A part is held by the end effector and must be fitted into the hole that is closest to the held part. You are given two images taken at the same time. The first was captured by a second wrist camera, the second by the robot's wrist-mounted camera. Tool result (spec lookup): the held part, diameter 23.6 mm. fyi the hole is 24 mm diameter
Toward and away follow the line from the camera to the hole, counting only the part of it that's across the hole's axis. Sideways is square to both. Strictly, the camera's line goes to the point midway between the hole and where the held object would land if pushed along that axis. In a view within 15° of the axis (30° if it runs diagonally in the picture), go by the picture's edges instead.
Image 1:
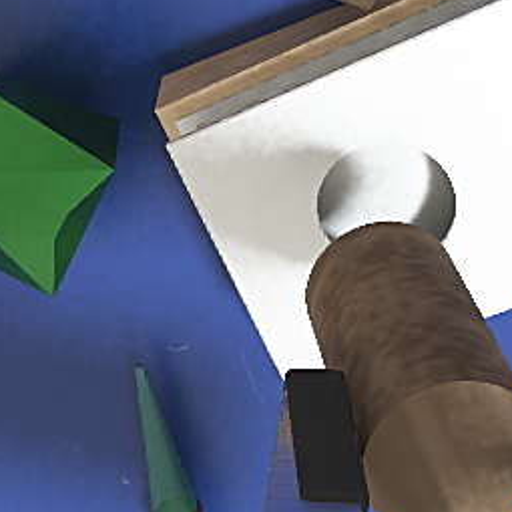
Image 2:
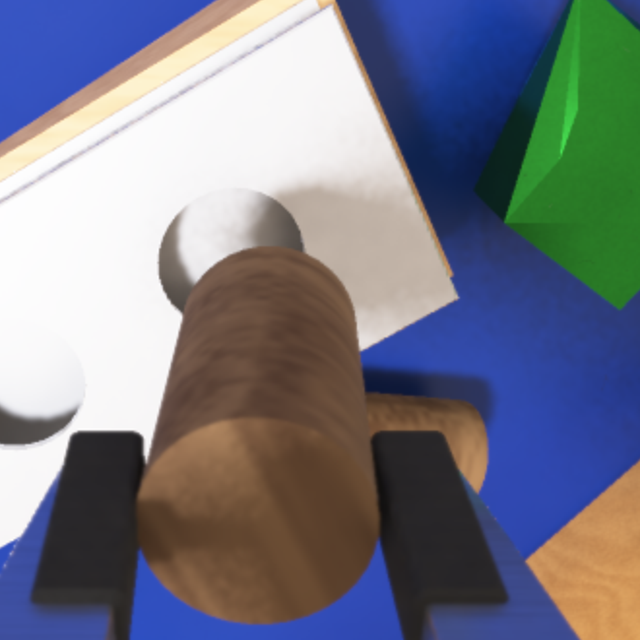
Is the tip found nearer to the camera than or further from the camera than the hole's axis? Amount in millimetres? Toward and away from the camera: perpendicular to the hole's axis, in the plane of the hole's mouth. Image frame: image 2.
1 mm nearer

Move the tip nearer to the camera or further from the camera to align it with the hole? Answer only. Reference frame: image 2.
Further

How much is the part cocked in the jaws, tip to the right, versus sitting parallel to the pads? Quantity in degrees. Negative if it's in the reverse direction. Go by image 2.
4

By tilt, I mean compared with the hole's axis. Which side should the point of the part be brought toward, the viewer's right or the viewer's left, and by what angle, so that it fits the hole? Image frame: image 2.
The viewer's left, 11°

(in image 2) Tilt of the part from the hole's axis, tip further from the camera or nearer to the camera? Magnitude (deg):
5° further

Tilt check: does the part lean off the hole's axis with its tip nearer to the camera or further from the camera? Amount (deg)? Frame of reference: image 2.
5° further

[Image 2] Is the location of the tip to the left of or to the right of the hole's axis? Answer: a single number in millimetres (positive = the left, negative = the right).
-1

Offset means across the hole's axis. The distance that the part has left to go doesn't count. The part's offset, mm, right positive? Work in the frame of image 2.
1 mm
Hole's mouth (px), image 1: [385, 208]
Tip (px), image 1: [380, 291]
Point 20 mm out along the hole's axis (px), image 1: [384, 254]
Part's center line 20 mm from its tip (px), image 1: [407, 352]
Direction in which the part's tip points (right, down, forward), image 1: [-0.05, -0.50, 0.87]
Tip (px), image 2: [268, 331]
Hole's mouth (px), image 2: [232, 262]
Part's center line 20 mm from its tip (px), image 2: [264, 394]
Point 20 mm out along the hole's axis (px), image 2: [252, 307]
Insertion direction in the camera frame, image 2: [-0.13, -0.52, 0.85]
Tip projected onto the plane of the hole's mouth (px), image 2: [233, 255]
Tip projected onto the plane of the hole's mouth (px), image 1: [383, 214]

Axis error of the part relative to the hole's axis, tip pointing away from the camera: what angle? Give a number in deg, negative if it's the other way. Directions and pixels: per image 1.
-1
